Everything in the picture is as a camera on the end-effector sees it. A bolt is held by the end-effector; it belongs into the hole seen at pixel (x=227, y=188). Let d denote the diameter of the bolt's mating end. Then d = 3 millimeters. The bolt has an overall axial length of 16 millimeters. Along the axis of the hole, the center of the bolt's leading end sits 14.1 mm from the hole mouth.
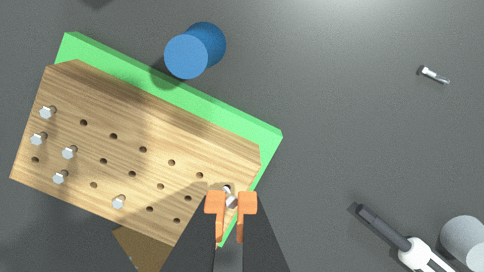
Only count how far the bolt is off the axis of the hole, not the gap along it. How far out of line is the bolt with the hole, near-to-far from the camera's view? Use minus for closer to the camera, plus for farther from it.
-5.8 mm
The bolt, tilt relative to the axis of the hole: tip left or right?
Left
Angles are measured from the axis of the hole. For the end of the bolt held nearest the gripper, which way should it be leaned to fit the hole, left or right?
left
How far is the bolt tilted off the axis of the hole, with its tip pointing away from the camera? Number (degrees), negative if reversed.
10
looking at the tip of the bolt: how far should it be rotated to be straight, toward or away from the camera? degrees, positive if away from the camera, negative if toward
-10°
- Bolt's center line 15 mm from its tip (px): x=231, y=201
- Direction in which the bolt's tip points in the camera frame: [-0.19, -0.16, 0.97]
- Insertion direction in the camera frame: [0.01, -0.31, 0.95]
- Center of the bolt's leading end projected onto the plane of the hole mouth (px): x=226, y=176
